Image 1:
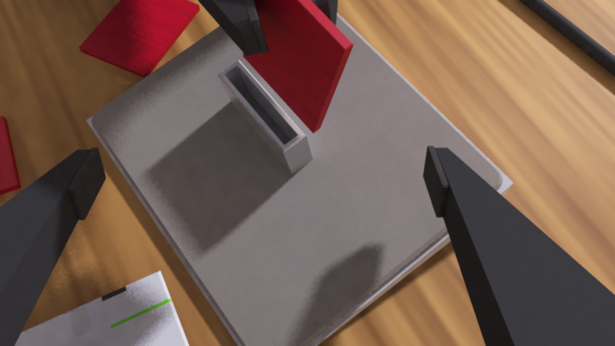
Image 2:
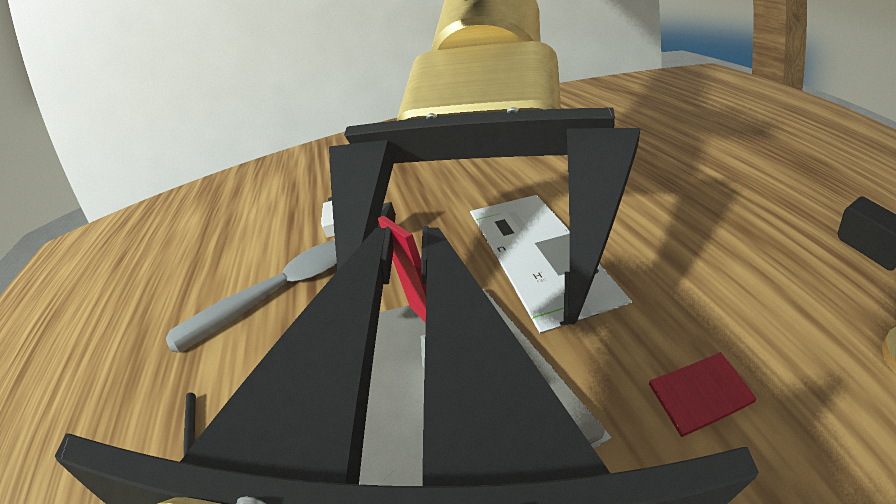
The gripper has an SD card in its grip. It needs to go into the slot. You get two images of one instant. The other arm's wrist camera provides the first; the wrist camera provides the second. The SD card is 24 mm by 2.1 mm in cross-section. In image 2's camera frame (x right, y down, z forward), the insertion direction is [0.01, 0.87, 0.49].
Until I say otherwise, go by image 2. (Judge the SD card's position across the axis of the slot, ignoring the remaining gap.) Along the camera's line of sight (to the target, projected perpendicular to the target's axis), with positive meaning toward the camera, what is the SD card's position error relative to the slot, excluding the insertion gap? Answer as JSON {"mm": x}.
{"mm": -5.9}
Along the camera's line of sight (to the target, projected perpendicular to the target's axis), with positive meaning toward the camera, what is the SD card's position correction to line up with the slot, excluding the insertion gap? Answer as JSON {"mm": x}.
{"mm": 5.9}
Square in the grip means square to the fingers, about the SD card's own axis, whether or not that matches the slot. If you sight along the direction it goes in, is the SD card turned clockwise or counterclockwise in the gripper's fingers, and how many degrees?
Counterclockwise, 25 degrees
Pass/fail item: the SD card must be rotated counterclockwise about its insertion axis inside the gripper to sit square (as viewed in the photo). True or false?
False
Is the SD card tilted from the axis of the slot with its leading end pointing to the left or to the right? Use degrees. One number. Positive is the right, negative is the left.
15
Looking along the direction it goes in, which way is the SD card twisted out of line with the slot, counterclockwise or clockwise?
It's twisted 4° counterclockwise out of line.
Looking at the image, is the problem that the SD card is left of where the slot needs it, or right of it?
It's left of it.
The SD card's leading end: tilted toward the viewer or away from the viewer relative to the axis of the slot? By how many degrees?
Toward, 6 degrees
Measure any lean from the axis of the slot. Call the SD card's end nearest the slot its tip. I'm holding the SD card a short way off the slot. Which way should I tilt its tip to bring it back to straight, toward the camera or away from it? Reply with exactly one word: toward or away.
away
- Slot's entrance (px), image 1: (259, 103)
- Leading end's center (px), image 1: (280, 92)
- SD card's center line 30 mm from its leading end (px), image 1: (299, 4)
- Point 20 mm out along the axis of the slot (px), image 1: (240, 56)
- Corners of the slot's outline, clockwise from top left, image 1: (224, 74), (237, 65), (298, 134), (284, 145)
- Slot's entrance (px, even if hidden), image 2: (446, 360)
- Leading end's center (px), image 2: (426, 320)
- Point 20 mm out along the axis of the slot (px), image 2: (446, 308)
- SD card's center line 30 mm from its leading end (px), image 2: (395, 231)
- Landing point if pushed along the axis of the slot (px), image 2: (428, 347)
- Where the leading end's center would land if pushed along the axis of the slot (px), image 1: (288, 116)
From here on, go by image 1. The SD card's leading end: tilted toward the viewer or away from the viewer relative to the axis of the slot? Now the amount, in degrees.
Away, 6 degrees
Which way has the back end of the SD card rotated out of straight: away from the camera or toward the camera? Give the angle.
Toward the camera, 6°
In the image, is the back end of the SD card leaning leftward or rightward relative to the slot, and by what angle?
Rightward, 15°
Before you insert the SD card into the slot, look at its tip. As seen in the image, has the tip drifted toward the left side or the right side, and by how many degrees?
The left side, 15 degrees
